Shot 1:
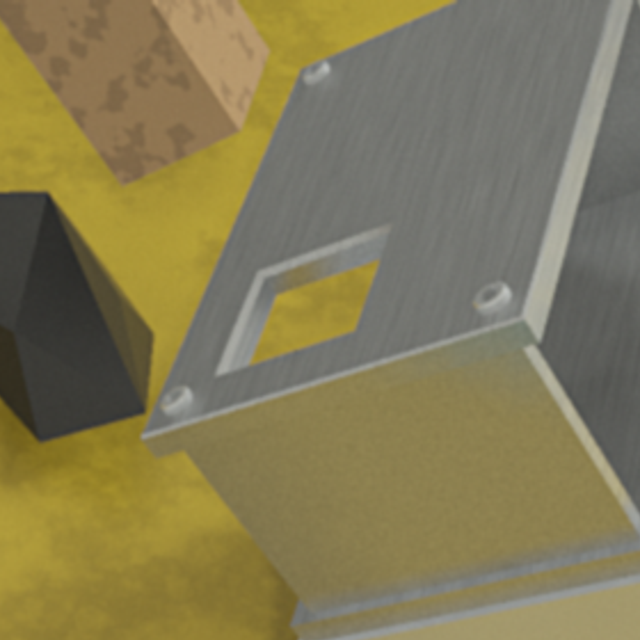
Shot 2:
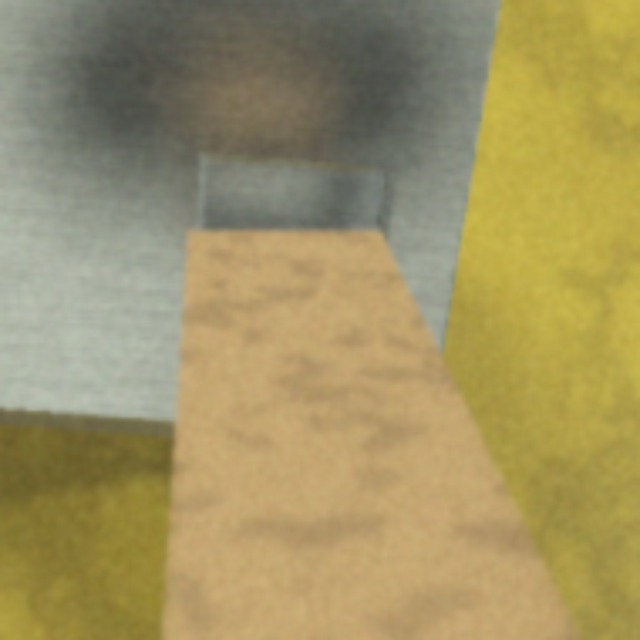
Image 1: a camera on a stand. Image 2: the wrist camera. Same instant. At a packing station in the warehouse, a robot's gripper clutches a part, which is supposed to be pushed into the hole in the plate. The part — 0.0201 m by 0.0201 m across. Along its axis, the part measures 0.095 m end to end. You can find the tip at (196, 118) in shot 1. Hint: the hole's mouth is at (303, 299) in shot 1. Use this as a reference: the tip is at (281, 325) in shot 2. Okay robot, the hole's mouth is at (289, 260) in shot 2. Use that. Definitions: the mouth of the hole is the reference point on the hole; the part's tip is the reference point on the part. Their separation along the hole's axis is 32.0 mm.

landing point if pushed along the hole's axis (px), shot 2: (269, 253)
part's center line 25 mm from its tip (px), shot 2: (294, 403)
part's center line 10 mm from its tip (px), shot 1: (156, 61)
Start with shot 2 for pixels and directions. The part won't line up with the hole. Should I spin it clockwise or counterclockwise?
Spin it 4.4° clockwise.
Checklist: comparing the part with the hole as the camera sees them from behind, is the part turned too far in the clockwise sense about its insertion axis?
No
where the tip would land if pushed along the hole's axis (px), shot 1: (311, 286)
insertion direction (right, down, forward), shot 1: [0.57, 0.63, 0.53]
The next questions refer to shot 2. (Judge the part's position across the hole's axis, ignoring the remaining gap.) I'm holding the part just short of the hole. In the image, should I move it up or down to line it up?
down
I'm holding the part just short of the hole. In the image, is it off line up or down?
up
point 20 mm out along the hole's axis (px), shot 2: (298, 302)
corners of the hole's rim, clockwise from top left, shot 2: (207, 160), (389, 175), (365, 353), (194, 340)
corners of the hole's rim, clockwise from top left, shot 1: (261, 273), (386, 227), (350, 328), (221, 370)
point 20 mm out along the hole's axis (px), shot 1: (232, 197)
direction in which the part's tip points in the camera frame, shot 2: [0.00, -0.50, 0.87]
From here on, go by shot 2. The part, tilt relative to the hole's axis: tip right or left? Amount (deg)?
0.0°
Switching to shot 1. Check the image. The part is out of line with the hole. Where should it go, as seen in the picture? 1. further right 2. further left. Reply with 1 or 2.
2
